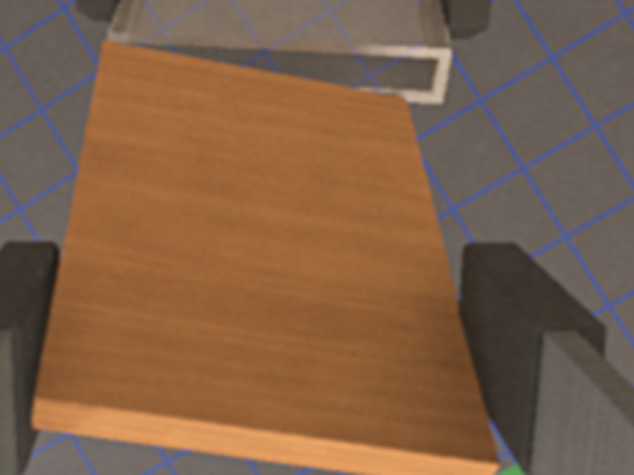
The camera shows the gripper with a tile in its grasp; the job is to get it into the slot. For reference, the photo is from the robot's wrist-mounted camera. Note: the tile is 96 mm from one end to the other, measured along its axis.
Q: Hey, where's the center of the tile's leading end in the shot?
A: [254, 82]

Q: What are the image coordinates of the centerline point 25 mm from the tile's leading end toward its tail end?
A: [256, 150]

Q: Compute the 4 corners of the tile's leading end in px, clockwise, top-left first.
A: [103, 39], [406, 97], [395, 122], [99, 66]

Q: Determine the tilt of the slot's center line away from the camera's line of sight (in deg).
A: 31

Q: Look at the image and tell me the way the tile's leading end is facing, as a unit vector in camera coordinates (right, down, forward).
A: [0.01, -0.64, 0.77]

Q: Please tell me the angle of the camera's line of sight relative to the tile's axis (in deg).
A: 33

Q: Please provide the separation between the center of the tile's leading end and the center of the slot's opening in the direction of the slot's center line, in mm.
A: 4.4

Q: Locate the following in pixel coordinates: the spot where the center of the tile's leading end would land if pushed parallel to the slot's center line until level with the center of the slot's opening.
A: [255, 71]

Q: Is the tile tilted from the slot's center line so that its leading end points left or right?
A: Left

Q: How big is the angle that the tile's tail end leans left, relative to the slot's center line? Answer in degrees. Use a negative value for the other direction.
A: -4

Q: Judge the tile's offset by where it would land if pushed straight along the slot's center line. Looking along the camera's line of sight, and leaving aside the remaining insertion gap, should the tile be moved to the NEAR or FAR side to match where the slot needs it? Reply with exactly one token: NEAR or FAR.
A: NEAR

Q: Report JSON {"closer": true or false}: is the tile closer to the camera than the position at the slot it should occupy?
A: {"closer": false}

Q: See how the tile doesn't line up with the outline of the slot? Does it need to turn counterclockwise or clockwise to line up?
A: counterclockwise

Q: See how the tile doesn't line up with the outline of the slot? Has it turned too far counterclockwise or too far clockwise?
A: clockwise

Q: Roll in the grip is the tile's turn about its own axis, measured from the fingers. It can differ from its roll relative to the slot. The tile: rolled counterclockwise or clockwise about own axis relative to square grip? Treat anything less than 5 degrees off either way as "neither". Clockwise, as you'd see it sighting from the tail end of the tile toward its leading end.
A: Clockwise

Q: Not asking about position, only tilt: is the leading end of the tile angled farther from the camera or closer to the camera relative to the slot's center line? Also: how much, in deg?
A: 0 degrees

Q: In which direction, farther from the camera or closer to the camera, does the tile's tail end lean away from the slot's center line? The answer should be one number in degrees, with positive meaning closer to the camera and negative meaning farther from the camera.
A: 0

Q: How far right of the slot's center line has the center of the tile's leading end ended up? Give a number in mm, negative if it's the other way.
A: -4.7
